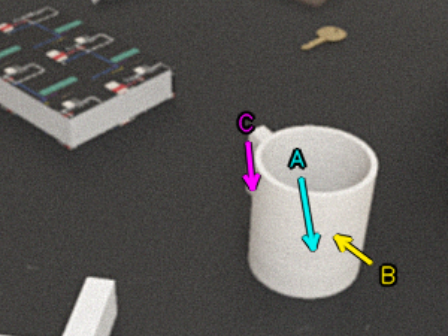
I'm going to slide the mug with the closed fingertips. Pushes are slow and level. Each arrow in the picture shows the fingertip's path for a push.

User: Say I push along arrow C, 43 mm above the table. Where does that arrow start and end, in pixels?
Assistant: From [248, 143] to [252, 188]

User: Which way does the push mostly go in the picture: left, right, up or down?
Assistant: down

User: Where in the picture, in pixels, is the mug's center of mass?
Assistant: [303, 214]

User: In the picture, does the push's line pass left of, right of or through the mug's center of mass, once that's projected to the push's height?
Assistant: Left of it

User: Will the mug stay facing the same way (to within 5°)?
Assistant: No.
